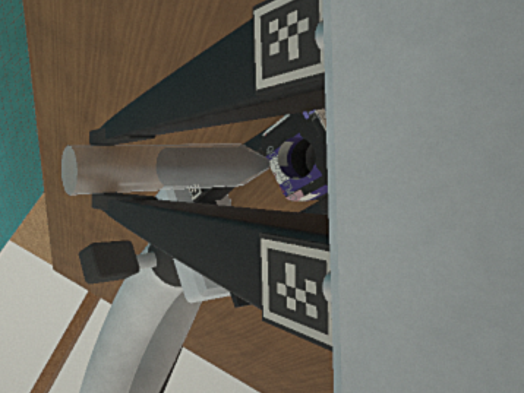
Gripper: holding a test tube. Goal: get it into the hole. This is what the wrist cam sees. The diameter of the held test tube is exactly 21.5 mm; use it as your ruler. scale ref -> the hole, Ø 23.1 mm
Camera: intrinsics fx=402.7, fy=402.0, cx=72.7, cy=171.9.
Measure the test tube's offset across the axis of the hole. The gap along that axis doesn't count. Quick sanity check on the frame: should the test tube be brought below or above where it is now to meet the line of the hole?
Above
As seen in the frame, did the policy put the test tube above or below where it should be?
Below
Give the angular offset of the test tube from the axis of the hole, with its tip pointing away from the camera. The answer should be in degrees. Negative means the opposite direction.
-2.5
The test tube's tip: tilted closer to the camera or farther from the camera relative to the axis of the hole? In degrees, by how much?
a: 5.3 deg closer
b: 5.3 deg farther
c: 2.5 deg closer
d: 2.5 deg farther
c
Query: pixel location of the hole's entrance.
(295, 158)
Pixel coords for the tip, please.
(267, 163)
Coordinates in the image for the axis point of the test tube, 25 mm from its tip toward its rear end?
(228, 165)
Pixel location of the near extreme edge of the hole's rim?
(315, 157)
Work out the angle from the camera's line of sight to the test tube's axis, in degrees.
44.8
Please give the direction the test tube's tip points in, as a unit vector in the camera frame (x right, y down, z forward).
[0.94, -0.03, 0.33]
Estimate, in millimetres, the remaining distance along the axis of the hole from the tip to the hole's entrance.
19.8 mm
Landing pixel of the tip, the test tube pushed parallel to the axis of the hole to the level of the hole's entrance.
(294, 163)
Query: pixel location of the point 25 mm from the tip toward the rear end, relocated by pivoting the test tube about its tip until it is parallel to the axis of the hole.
(230, 164)
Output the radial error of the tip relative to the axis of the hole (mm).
2.9
